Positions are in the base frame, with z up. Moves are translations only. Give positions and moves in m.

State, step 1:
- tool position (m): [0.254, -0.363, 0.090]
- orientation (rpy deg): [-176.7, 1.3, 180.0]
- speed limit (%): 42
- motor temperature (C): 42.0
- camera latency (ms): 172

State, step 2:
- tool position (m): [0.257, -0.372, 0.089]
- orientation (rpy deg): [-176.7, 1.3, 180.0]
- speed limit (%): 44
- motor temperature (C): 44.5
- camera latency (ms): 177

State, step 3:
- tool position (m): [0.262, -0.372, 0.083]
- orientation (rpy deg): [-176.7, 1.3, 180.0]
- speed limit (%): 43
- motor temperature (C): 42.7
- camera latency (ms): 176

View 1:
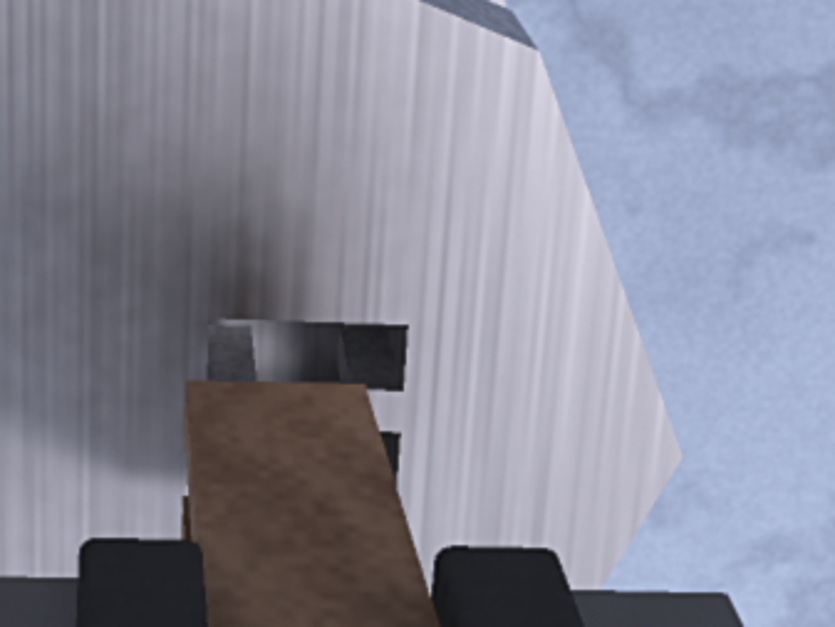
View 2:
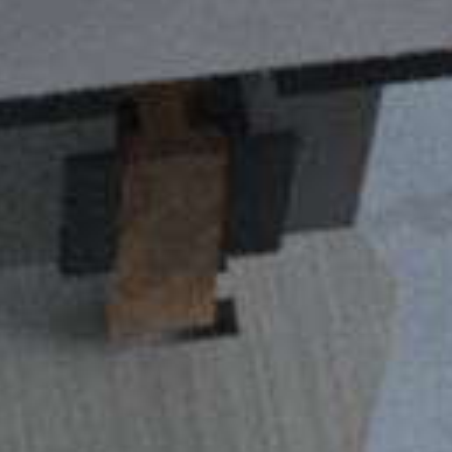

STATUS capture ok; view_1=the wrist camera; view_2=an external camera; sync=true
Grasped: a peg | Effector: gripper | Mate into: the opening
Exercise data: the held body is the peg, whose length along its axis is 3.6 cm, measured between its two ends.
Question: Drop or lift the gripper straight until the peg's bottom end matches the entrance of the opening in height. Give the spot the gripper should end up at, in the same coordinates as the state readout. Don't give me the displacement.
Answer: [0.262, -0.372, 0.079]
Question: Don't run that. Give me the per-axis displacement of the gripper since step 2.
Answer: [0.005, 0.000, -0.006]
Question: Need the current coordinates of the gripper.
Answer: [0.262, -0.372, 0.083]
